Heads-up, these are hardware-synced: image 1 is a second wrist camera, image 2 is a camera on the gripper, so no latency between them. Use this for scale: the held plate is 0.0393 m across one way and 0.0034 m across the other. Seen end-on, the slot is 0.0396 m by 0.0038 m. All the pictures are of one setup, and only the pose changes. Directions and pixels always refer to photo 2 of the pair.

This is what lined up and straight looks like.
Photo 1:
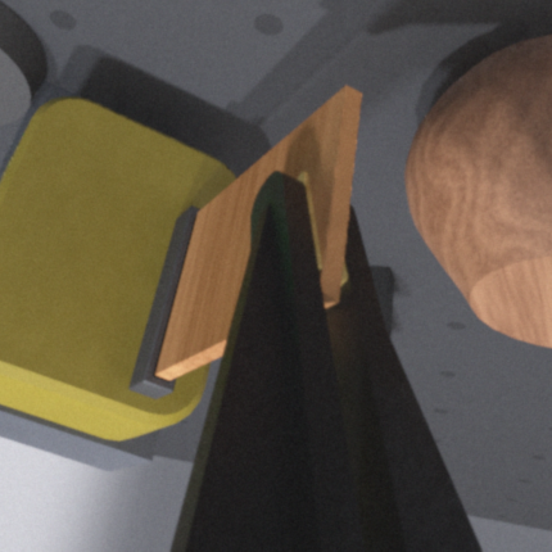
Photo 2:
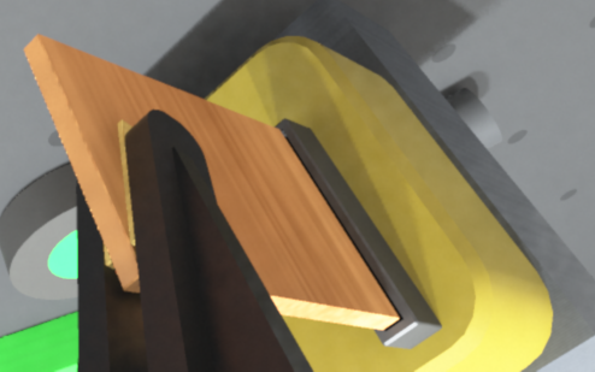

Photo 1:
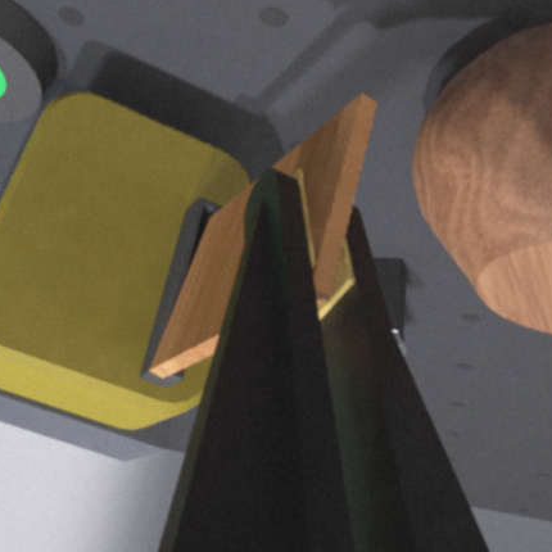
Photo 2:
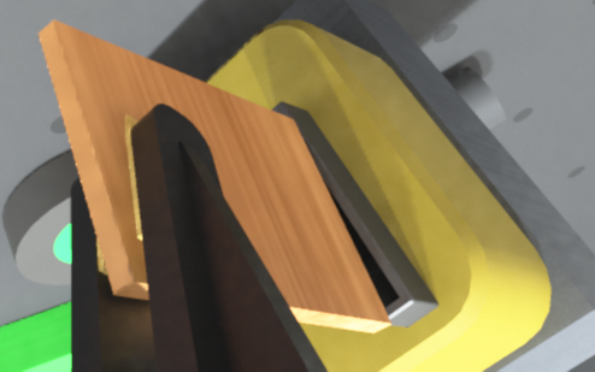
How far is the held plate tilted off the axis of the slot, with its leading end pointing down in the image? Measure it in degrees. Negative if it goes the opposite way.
1.5
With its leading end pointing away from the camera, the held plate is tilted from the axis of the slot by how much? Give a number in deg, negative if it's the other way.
0.7
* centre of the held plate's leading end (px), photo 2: x=331, y=218

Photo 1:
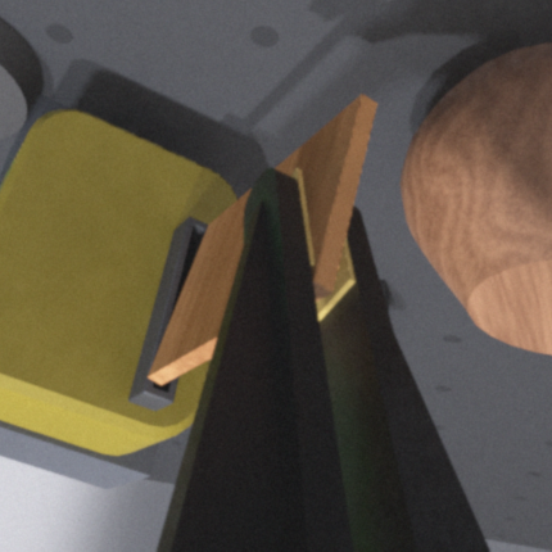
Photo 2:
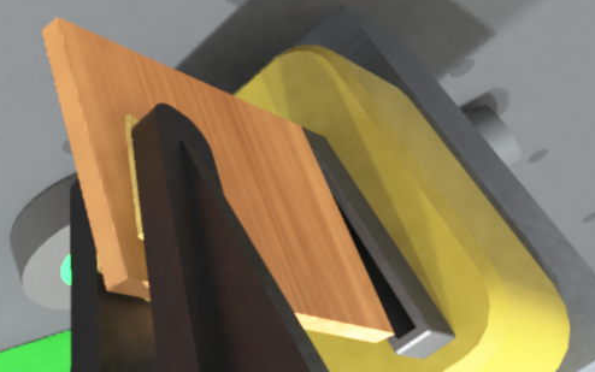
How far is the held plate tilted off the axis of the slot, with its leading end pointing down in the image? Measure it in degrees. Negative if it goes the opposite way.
0.0
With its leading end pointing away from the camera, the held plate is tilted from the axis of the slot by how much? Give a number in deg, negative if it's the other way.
0.0
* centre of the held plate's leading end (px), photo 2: x=336, y=226

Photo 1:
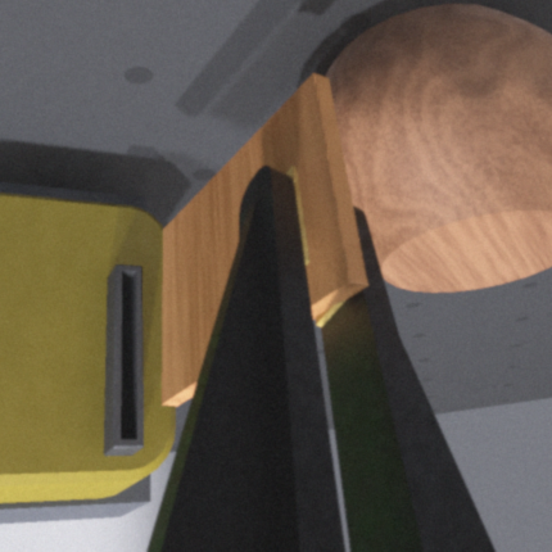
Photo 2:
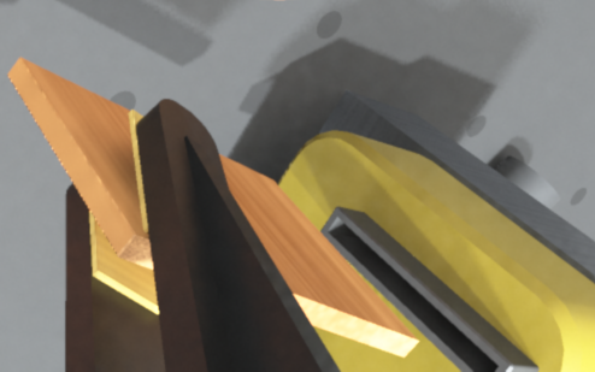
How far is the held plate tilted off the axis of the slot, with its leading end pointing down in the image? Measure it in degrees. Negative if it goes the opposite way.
7.8
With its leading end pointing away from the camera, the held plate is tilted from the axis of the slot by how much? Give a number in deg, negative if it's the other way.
2.5
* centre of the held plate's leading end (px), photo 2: x=332, y=259

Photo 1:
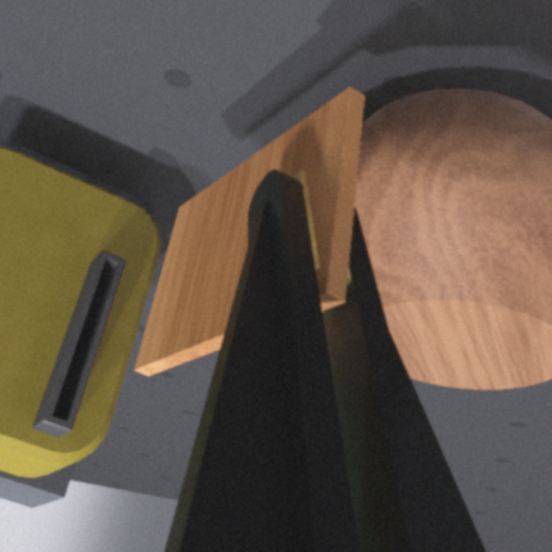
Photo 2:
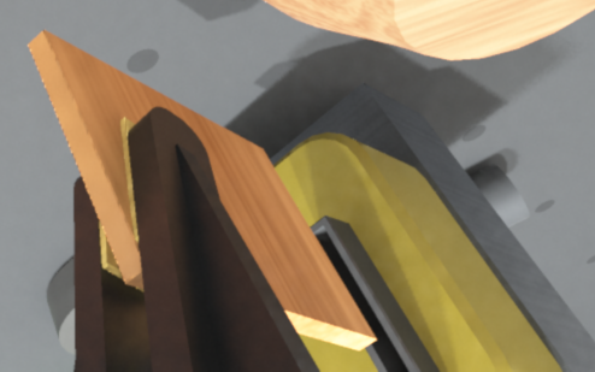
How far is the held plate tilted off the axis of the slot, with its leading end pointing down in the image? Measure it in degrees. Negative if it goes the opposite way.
3.0
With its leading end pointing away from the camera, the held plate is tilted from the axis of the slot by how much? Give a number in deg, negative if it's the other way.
4.5
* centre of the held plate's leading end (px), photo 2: x=307, y=241

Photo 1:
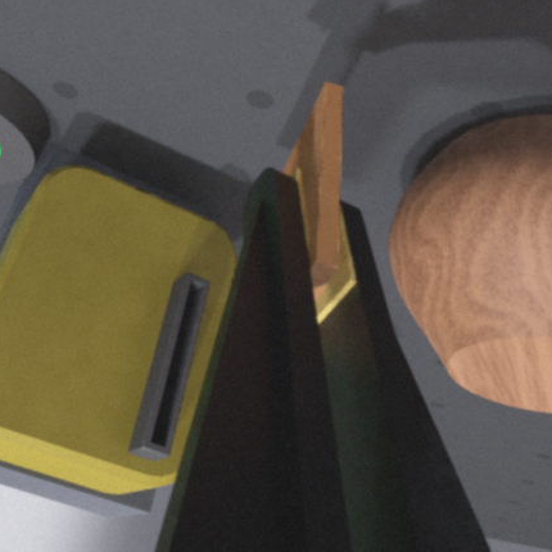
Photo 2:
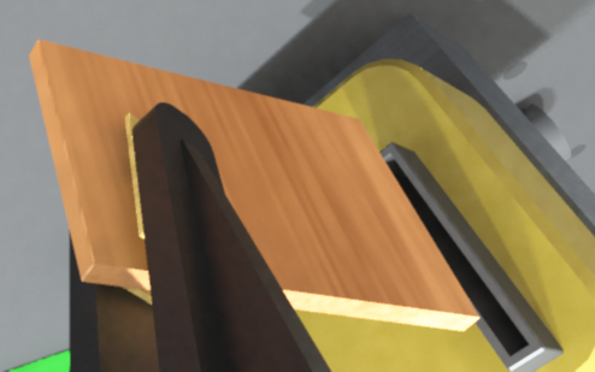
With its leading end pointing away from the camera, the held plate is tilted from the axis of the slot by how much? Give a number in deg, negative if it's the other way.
-16.6
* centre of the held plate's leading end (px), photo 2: x=407, y=214
